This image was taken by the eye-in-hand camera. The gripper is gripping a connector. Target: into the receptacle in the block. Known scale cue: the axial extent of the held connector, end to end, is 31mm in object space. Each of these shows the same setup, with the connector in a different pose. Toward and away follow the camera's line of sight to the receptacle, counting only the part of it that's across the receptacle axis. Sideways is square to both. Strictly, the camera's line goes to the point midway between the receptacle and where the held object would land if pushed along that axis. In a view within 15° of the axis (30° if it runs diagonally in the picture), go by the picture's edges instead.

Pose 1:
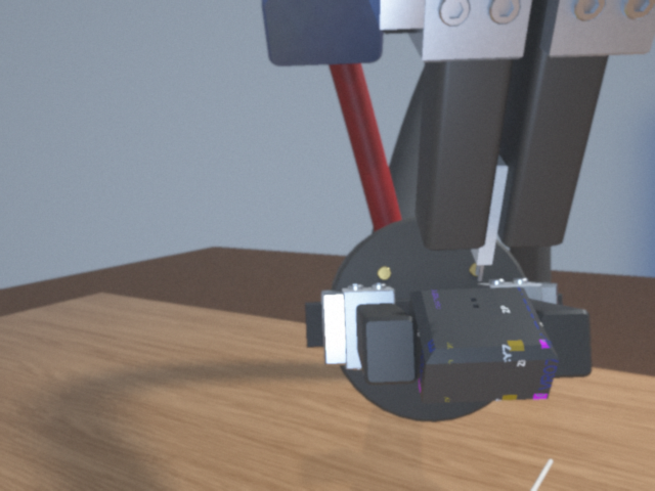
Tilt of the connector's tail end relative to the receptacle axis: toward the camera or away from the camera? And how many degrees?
0 degrees
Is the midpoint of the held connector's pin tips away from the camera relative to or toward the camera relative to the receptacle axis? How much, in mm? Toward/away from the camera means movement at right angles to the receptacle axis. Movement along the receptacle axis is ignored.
0.0 mm
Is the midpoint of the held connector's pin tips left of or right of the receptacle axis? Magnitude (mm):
0.0 mm

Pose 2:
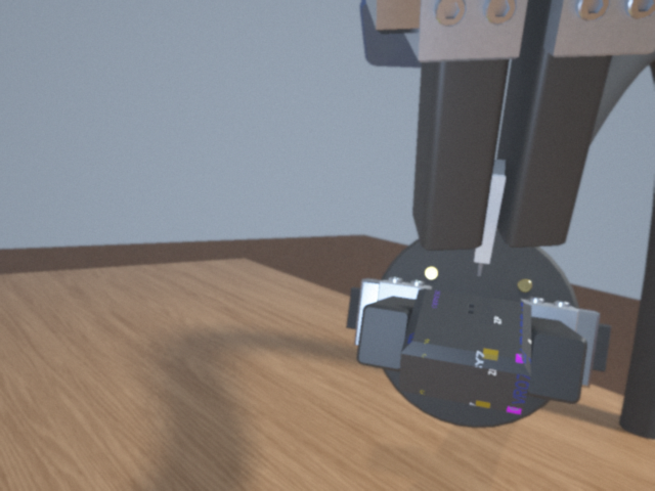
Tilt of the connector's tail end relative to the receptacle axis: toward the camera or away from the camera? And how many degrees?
toward, 9 degrees
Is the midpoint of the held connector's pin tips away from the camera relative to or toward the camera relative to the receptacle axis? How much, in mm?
toward, 0.7 mm
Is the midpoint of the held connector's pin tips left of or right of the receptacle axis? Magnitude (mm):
right, 0.9 mm

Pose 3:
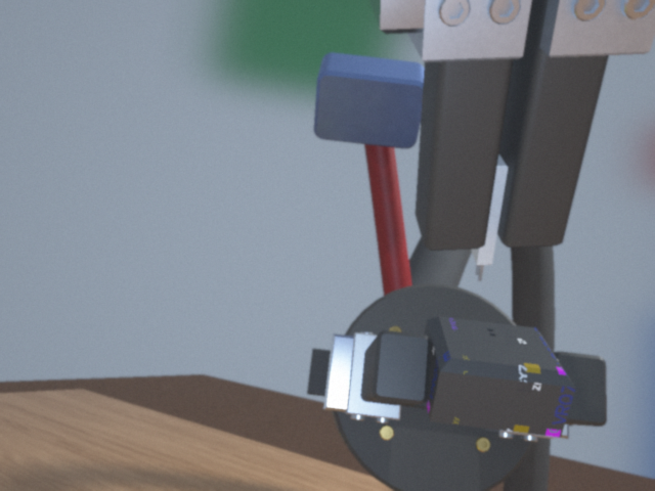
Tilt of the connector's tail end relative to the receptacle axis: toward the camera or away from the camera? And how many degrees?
toward, 17 degrees
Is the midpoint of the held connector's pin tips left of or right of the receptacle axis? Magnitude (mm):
left, 5.9 mm

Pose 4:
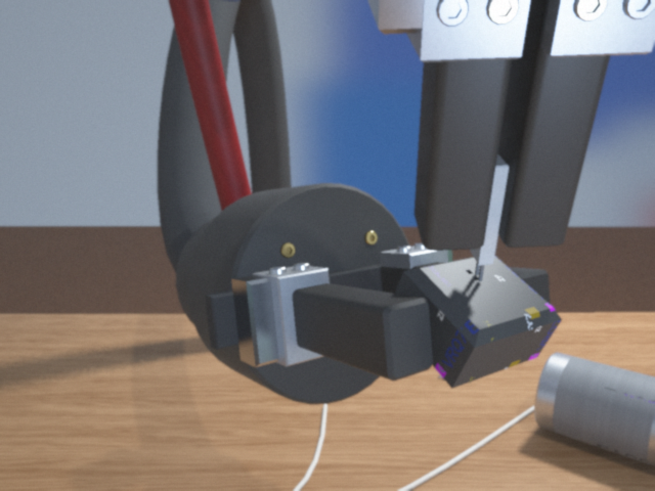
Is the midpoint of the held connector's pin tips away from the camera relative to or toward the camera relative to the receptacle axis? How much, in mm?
toward, 0.3 mm
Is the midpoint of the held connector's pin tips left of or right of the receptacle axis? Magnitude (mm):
right, 1.5 mm

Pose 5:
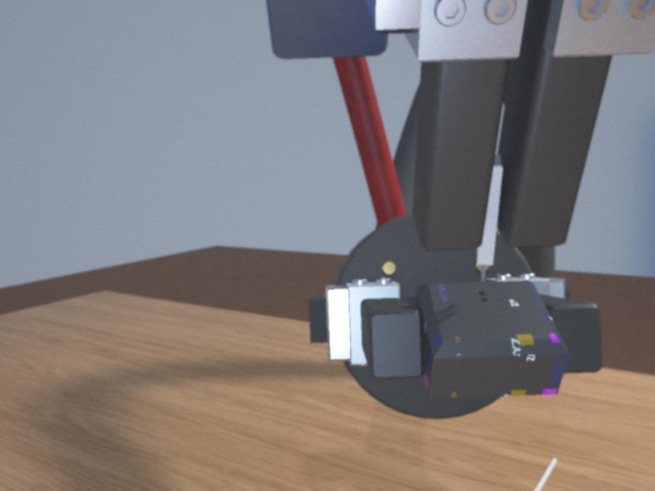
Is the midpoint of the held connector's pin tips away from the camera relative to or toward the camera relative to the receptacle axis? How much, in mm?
away, 1.0 mm
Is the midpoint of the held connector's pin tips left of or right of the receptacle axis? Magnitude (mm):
left, 0.7 mm

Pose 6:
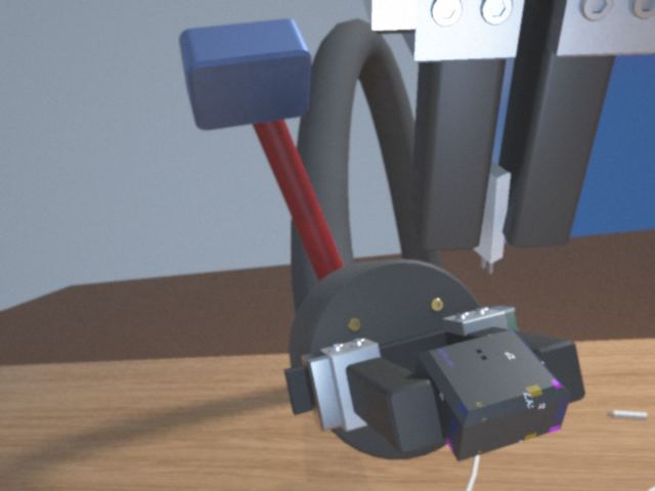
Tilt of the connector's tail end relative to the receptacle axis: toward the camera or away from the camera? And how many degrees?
toward, 12 degrees
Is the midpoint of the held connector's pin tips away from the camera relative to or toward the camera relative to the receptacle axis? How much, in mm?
away, 2.8 mm
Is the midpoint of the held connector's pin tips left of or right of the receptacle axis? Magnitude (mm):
left, 2.1 mm

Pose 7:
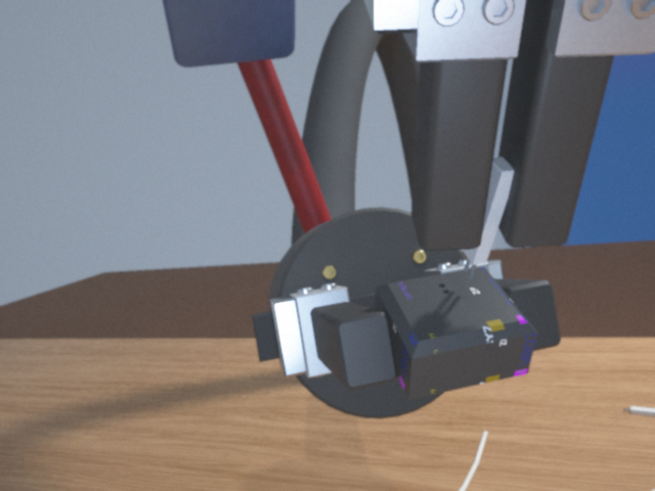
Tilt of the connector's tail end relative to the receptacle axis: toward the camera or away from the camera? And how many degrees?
toward, 3 degrees
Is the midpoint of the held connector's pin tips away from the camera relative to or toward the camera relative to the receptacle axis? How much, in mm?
away, 3.1 mm
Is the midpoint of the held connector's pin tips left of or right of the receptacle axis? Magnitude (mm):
right, 5.3 mm

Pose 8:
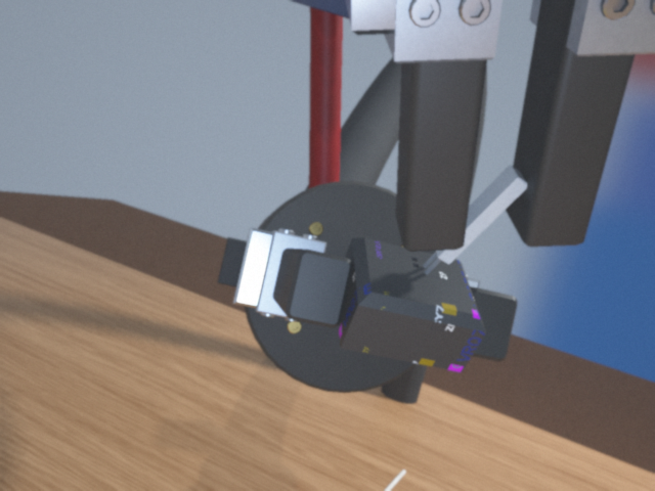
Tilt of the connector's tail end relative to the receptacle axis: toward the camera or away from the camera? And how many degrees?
away, 7 degrees
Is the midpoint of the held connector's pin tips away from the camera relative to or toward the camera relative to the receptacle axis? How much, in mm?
toward, 1.8 mm
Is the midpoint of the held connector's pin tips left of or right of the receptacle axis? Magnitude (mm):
right, 3.0 mm
